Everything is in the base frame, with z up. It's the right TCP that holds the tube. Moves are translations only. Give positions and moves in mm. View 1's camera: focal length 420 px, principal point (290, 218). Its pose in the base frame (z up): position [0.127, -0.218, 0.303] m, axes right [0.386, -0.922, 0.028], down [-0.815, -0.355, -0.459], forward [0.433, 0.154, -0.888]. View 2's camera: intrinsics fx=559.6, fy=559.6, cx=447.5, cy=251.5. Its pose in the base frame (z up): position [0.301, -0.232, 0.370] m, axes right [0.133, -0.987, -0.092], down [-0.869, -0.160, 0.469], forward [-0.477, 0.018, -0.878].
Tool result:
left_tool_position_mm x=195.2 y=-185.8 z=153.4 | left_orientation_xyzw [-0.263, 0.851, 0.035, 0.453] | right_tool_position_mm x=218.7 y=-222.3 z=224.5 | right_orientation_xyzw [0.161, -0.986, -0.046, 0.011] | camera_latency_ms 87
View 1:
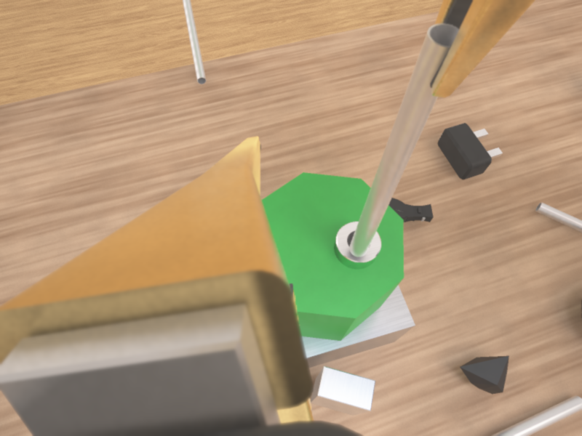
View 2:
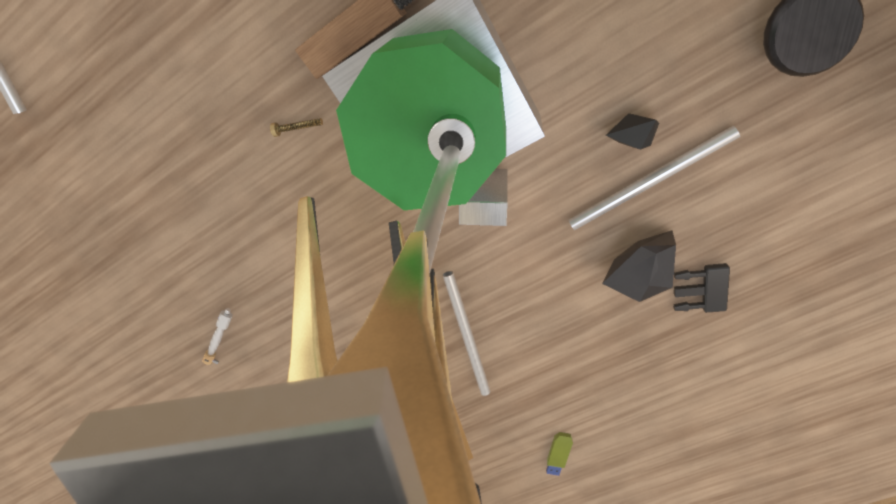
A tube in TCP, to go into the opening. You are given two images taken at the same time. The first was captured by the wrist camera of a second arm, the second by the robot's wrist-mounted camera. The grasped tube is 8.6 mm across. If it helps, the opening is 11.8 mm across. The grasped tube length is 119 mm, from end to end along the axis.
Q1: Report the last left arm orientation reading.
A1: [-0.263, 0.851, 0.035, 0.453]
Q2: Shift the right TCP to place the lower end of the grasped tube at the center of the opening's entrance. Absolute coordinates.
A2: x=223.7 y=-221.3 z=222.5
